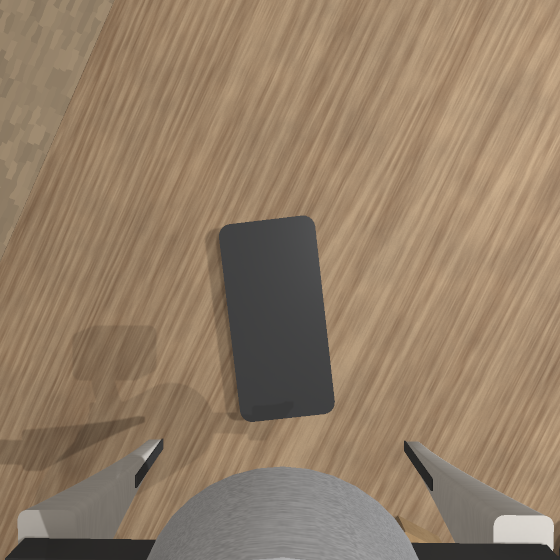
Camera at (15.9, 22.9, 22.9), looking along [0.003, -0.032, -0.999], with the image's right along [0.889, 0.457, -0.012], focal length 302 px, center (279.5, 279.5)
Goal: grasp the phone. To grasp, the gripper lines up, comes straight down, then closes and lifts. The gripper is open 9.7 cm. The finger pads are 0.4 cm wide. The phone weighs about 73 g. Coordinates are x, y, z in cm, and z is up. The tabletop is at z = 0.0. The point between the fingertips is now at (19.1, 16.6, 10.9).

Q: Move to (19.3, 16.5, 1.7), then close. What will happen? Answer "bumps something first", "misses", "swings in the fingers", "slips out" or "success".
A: misses

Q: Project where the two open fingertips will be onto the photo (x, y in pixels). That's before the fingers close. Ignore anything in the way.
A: (216, 372) and (353, 372)

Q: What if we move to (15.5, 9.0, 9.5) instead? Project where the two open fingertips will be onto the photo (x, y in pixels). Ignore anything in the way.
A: (31, 535) and (242, 538)
